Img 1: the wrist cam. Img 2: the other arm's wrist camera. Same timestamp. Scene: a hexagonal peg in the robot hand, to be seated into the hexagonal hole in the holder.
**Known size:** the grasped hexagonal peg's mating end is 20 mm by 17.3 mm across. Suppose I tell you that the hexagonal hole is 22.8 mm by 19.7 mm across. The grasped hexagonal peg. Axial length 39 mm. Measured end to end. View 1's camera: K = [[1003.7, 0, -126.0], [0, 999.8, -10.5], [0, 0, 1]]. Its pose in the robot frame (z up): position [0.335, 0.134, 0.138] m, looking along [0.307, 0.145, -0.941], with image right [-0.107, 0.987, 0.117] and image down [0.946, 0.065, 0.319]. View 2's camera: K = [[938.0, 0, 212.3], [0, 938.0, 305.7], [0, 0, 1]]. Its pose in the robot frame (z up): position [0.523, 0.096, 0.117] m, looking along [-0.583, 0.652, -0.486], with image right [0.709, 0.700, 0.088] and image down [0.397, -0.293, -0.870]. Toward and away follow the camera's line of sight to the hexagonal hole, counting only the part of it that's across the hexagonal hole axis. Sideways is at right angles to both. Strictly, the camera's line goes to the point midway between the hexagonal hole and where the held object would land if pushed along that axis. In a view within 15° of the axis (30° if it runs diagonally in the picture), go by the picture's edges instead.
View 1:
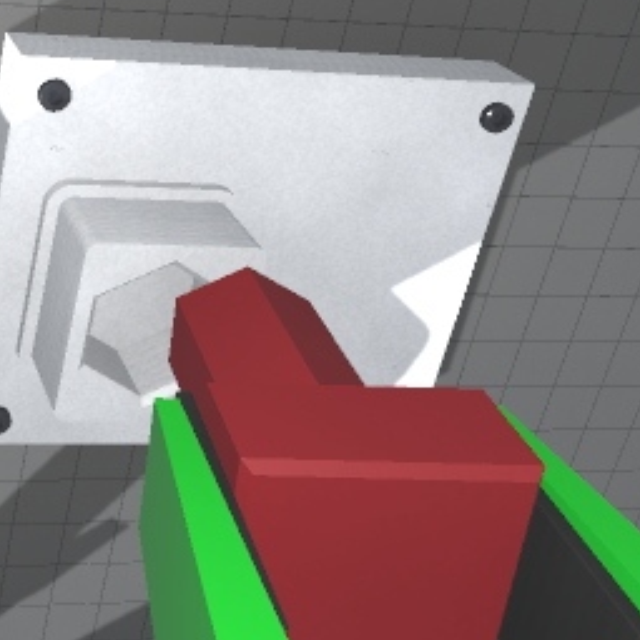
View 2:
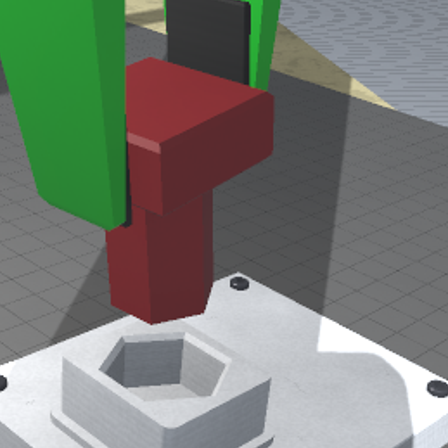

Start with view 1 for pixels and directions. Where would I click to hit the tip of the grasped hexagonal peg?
(237, 331)
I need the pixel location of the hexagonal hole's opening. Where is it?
(158, 336)
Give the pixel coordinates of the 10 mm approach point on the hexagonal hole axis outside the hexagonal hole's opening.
(187, 384)
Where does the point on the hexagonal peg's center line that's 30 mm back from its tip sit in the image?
(333, 513)
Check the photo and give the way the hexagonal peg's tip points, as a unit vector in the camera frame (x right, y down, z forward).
[0.02, -0.31, 0.95]
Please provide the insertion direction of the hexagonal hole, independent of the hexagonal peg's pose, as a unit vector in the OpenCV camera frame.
[-0.12, -0.32, 0.94]
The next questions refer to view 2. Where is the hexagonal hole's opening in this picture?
(166, 364)
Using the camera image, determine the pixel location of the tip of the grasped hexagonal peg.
(163, 294)
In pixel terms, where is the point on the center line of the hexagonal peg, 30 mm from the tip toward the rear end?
(156, 145)
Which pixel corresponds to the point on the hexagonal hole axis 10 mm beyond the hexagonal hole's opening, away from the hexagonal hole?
(170, 317)
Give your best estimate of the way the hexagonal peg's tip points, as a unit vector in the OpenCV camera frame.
[0.01, 0.82, 0.57]
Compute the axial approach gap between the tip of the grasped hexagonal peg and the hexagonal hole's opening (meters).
0.009 m
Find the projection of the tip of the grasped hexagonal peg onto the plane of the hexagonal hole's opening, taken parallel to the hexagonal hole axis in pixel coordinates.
(160, 336)
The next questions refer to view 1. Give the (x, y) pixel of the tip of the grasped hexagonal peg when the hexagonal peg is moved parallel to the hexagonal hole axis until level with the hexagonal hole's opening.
(207, 289)
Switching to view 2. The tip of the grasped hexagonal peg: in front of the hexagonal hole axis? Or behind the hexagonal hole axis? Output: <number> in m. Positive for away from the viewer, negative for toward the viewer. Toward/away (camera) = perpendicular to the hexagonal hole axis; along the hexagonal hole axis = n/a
+0.010
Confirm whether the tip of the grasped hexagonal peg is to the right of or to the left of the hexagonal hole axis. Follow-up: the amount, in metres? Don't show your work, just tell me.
left, 0.002 m
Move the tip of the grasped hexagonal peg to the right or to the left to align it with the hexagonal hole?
right
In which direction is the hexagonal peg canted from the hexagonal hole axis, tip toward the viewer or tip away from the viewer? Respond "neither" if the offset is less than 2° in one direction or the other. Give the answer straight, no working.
away
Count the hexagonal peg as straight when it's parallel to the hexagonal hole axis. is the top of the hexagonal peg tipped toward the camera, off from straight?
yes
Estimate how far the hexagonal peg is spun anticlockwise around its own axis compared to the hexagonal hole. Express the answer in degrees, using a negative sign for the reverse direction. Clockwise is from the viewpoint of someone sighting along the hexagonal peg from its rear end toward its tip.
+5
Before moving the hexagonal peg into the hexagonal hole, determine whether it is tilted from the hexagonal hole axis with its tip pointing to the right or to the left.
right
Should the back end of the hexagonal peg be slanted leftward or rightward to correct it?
It should be slanted rightward.
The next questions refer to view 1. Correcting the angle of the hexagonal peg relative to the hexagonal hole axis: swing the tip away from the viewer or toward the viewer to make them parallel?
toward
